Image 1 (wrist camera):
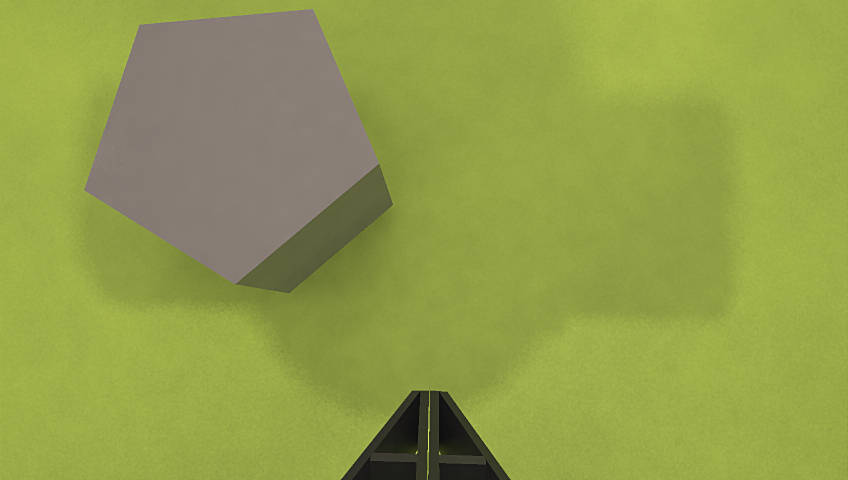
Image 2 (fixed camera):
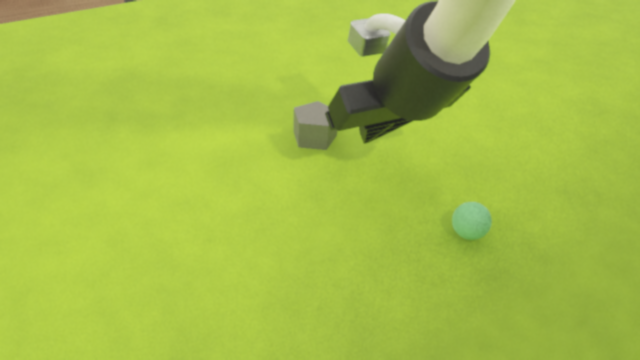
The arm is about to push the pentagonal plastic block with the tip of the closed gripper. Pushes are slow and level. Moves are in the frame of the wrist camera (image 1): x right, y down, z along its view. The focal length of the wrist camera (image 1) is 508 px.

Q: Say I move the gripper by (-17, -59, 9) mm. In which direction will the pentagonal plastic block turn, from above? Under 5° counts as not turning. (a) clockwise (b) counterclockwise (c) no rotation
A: b

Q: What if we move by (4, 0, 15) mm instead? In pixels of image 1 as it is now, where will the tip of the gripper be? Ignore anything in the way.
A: (447, 394)

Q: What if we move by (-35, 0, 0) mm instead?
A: (241, 419)

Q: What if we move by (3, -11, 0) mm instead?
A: (443, 360)

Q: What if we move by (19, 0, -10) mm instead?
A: (545, 440)

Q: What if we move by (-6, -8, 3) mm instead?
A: (399, 372)

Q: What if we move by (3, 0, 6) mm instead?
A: (445, 408)
